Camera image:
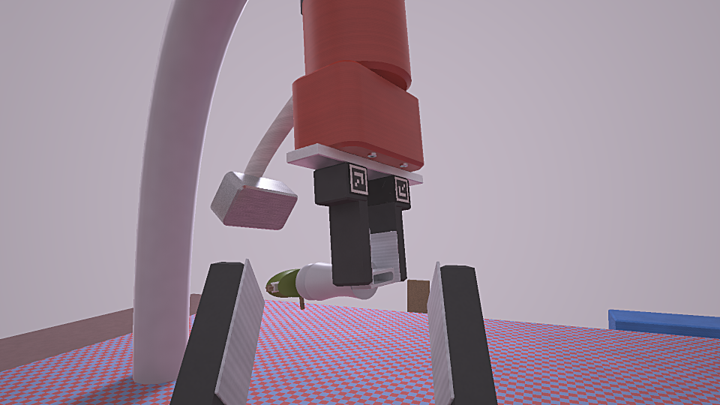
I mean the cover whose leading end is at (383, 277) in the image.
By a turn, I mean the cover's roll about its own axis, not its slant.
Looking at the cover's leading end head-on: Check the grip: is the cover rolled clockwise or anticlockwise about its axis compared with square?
anticlockwise

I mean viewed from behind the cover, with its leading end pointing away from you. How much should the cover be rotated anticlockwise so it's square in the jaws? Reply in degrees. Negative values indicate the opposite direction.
5
